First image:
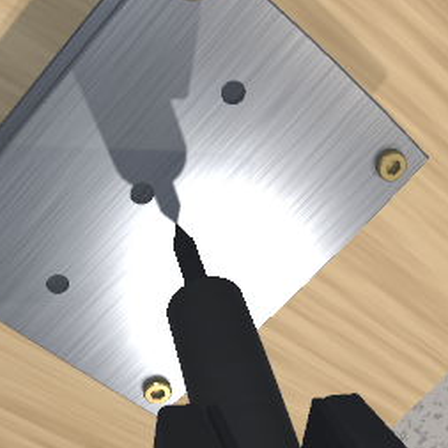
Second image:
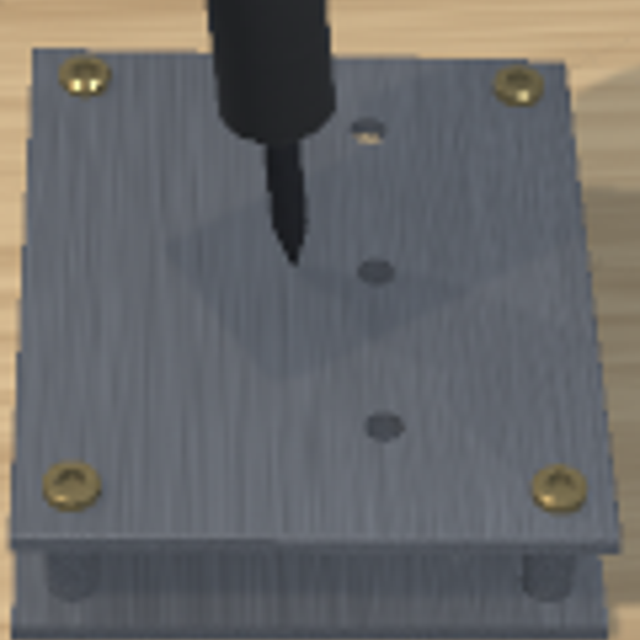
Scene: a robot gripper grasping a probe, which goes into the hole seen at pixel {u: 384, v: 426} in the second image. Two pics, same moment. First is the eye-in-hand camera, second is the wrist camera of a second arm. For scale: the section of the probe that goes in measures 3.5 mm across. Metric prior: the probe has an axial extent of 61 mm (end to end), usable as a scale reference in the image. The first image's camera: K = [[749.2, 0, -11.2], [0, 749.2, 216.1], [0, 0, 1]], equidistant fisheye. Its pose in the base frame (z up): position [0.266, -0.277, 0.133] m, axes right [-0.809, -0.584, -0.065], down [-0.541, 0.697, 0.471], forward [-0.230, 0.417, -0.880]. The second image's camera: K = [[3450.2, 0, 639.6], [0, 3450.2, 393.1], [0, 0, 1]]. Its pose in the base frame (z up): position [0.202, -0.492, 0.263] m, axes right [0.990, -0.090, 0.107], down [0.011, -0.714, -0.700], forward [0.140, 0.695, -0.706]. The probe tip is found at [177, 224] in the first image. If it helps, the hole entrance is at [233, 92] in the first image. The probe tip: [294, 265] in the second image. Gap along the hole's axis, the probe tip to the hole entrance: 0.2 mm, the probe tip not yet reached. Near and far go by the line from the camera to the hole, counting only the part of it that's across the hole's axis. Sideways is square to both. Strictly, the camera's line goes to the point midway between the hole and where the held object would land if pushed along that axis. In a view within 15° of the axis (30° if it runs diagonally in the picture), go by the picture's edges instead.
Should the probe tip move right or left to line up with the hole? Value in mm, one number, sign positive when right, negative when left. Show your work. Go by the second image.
Tip at [294, 265], hole at [384, 426]
Gap along the axis ≈ 0.2 mm
Pushed straight in, it lands at [294, 266]
Its miss has a component of 100.2 px left
Scale that way ≈ 10.45 px/mm
Offset = 100.2 / 10.45 = 9.6 mm
Answer: 9.6
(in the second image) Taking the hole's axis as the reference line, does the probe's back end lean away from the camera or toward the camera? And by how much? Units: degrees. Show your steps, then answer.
If it were straight, the probe would be seen about 47° from end-on
It's seen about 49° from end-on
Its back end leans 49 - 47 = 2° away from the camera, so its tip points toward the camera
Answer: 2 degrees away
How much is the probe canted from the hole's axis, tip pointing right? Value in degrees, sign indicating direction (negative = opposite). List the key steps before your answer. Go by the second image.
Tip at [294, 265]
30 mm back along its center line: [268, 19]
If it were straight, that would be at [306, 28]
The difference has a component of 38.4 px left
At about 10.93 px/mm, that's 38.4 / 10.93 = 3.5 mm
Its back end leans asin(3.5 / 30) = 7° that way, so its tip points right
Answer: 7
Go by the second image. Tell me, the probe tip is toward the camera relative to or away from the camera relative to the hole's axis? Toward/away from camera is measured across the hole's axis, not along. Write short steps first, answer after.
The second image: tip at [294, 265], hole at [384, 426]
The first image: tip at [177, 224], hole at [233, 92]
Let g be the gap along the axis, d the offset away from the second image's camera, and s the offset to the right in the second image
s ≈ -9.6 mm
In the second image it looks 15.1 mm out along the axis: 0.7 g + 0.72 d + 0.02 s = 15.1
In the first image it looks -19.3 mm across the axis (right is positive): -0.99 d - 0.16 s = -19.3
Solving: g = 0.2 mm, d = 21.0 mm
Answer: away
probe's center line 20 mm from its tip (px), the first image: [205, 308]
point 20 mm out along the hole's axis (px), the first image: [270, 145]
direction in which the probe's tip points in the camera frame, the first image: [0.00, -0.56, 0.83]
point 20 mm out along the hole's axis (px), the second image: [396, 272]
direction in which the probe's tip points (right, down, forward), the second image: [0.01, 0.73, 0.68]
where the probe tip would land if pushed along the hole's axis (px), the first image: [176, 224]
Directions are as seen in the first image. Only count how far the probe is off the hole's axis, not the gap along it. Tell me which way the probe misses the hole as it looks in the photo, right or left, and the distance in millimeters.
Left, 16.6 millimeters
